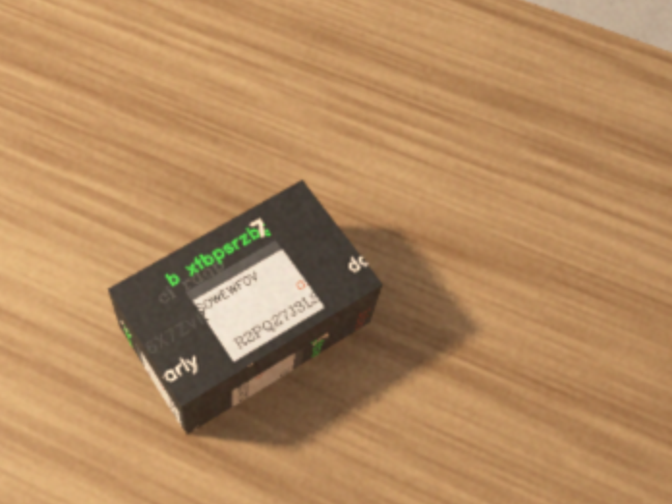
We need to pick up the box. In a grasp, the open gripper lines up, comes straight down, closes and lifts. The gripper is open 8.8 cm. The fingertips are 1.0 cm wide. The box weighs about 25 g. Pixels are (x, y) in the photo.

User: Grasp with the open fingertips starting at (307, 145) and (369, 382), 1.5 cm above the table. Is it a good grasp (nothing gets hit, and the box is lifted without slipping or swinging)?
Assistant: No
